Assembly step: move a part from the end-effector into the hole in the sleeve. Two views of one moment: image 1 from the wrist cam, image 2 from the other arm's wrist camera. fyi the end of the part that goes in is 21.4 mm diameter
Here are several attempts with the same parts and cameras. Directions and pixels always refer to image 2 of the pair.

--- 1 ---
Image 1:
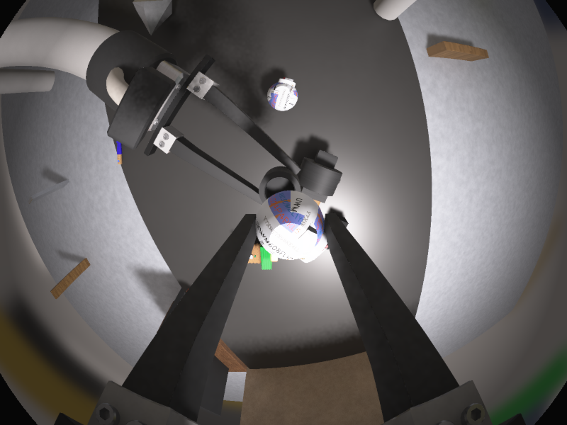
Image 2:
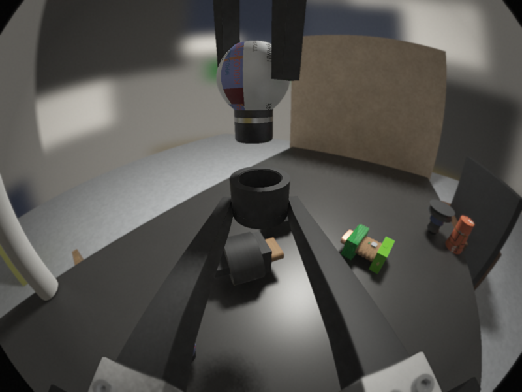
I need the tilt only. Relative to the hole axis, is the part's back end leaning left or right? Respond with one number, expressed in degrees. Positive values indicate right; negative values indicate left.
0
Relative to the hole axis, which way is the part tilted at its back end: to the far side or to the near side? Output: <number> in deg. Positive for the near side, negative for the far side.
0
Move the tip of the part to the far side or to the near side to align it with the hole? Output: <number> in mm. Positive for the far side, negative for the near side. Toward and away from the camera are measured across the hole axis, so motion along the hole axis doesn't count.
-8.3
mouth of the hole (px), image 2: [259, 176]
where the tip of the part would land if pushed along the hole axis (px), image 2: [254, 171]
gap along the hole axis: 19.7 mm

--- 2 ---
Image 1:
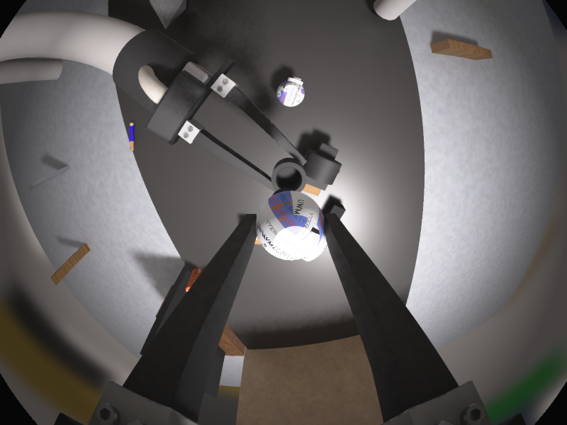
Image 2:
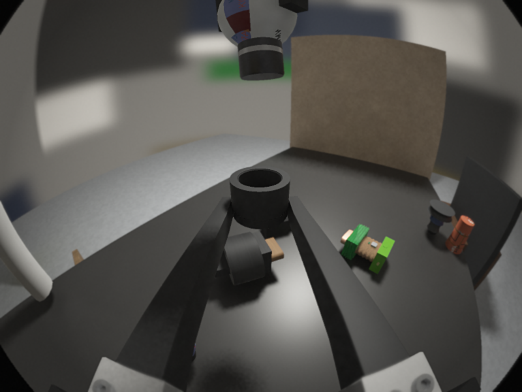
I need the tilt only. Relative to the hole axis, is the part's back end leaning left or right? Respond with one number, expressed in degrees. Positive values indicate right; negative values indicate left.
-4
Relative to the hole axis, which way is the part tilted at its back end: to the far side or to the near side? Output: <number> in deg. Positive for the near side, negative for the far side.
-4
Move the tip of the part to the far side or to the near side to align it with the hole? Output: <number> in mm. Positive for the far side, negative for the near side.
1.8
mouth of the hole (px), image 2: [259, 176]
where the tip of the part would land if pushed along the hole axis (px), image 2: [262, 178]
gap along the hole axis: 53.7 mm

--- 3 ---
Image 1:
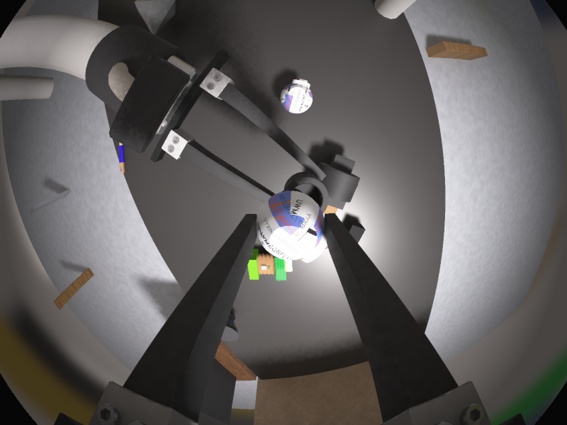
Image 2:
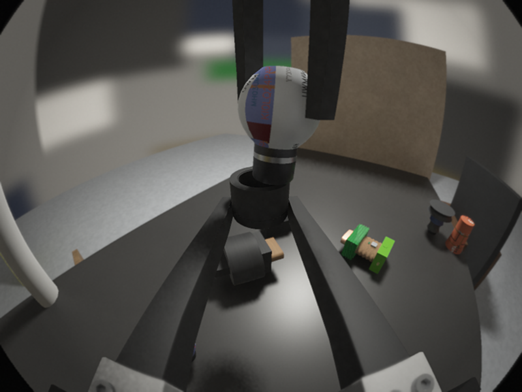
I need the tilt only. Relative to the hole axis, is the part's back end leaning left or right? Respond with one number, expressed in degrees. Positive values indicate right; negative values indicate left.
5
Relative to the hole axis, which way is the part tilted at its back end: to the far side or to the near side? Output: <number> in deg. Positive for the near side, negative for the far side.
-2
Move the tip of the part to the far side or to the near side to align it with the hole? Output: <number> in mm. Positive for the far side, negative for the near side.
7.9
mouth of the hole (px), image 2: [259, 176]
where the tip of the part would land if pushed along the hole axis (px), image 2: [272, 183]
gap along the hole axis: 3.8 mm

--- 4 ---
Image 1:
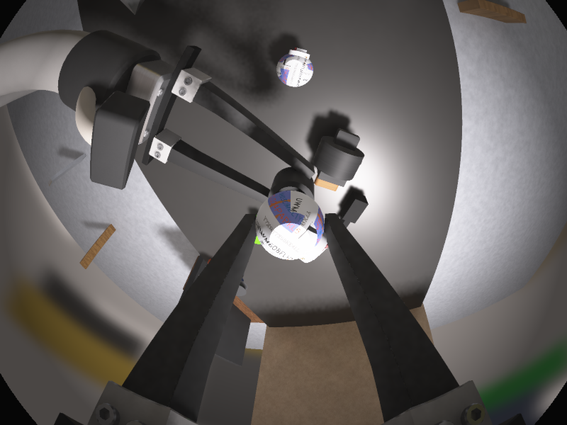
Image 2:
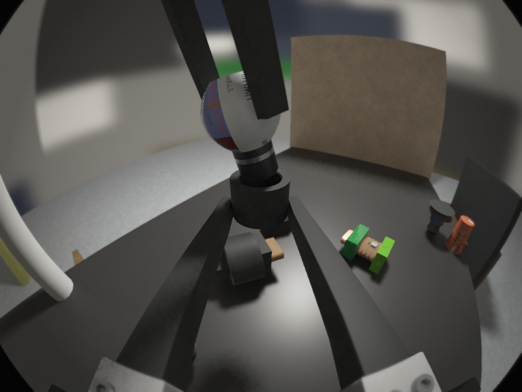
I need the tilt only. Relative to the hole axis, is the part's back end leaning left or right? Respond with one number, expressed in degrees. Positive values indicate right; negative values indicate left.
-15
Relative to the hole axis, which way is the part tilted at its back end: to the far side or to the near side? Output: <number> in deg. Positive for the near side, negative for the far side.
5
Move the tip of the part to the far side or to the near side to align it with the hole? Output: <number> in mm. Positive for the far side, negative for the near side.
0.4
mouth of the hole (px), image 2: [259, 176]
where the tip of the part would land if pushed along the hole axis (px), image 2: [260, 177]
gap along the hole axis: 3.3 mm

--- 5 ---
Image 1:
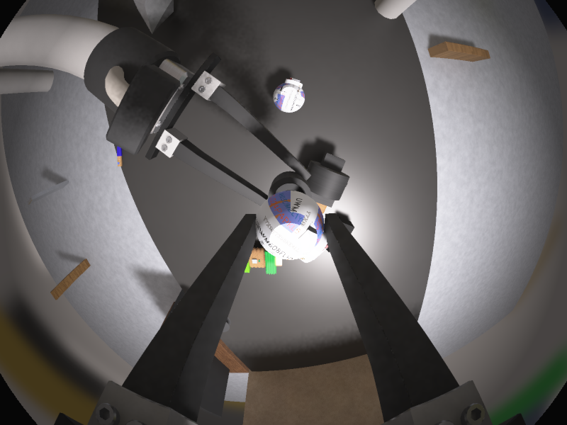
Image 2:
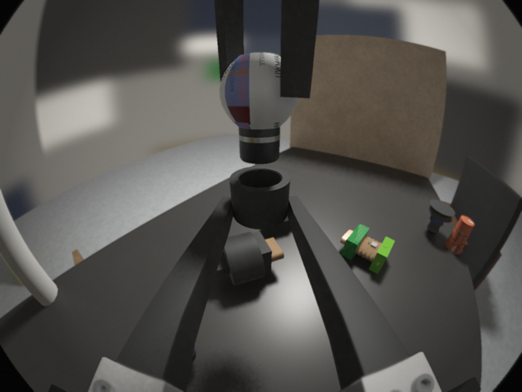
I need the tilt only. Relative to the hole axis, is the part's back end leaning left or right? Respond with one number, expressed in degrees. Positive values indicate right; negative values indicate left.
0
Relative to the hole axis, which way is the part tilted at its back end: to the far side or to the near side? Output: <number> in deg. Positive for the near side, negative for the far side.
0
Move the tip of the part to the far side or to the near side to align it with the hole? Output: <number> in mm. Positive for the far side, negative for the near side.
0.0
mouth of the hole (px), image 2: [259, 176]
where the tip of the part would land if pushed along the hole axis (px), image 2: [259, 176]
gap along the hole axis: 11.4 mm
